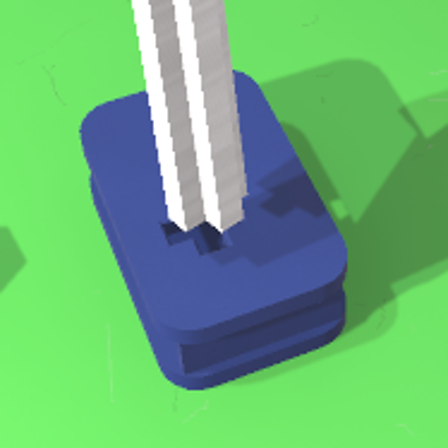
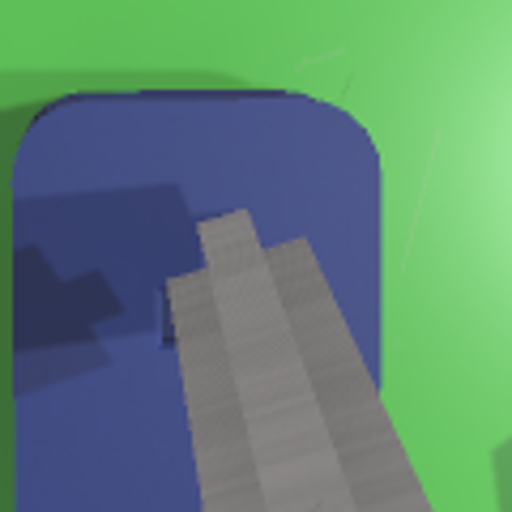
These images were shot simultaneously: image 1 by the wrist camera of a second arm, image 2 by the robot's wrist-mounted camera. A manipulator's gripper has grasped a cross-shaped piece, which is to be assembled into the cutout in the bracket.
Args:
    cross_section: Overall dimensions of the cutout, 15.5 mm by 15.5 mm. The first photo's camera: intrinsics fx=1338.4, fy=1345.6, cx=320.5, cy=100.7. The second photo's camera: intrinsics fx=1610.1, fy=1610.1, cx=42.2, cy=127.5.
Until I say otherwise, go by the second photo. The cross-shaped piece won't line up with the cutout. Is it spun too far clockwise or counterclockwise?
It's spun 18° too far counterclockwise.
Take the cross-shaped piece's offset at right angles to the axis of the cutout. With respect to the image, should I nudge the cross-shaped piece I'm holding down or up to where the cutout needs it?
down
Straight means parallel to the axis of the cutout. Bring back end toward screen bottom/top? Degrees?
Toward screen top, 9°
